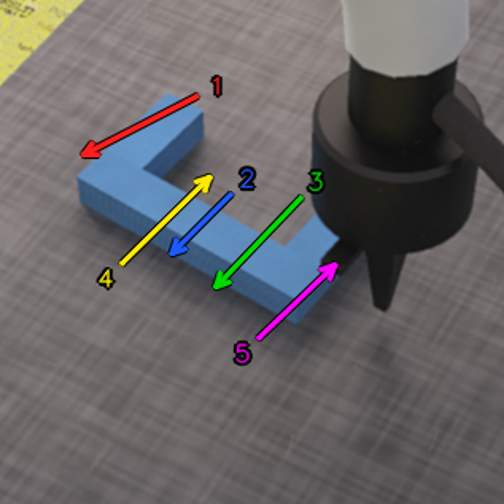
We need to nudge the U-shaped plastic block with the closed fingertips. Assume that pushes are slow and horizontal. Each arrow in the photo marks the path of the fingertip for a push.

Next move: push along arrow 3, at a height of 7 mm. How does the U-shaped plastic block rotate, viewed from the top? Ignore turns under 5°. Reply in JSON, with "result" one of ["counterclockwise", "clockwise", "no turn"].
{"result": "clockwise"}
